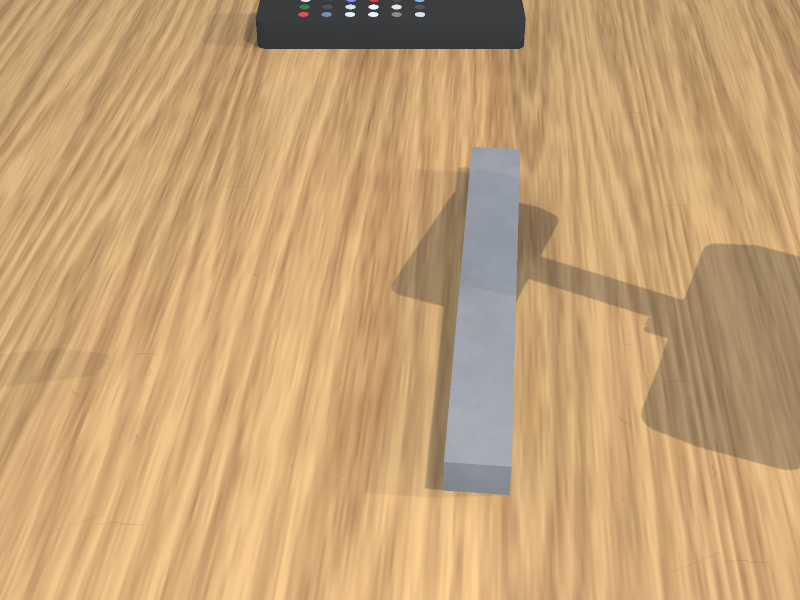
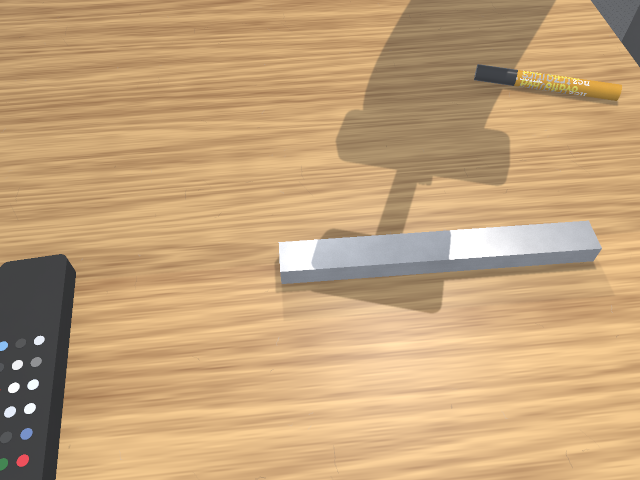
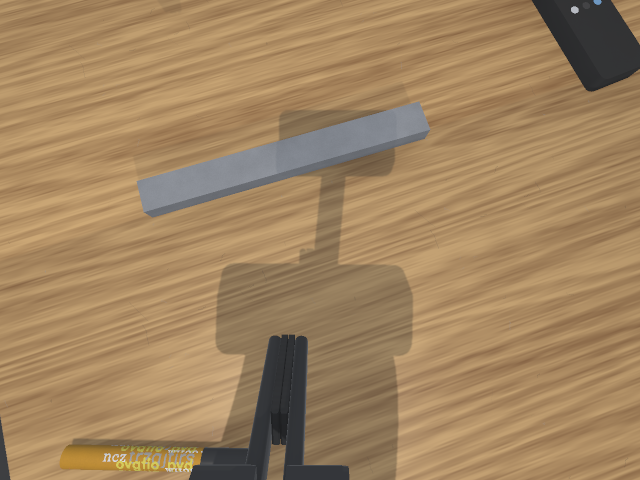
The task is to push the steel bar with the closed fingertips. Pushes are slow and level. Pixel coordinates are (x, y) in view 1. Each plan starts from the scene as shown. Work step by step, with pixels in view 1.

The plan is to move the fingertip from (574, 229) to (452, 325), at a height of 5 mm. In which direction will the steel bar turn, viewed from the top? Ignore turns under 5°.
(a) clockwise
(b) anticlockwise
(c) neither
Center of mass: (487, 293)
The line of the push goes through the center of mass.
That leaves almost no lever to turn it.
Answer: c

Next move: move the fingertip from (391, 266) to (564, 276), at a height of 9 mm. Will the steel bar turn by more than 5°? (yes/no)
Center of mass: (487, 293)
Looking along the push, its line passes 17 mm left of the center of mass.
Pushing on the left turns it clockwise.
Answer: yes

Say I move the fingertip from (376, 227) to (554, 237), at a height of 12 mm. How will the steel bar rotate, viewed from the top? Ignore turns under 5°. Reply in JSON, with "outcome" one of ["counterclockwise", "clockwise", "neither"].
Center of mass: (487, 293)
Looking along the push, its line passes 46 mm left of the center of mass.
Pushing on the left turns it clockwise.
Answer: {"outcome": "clockwise"}
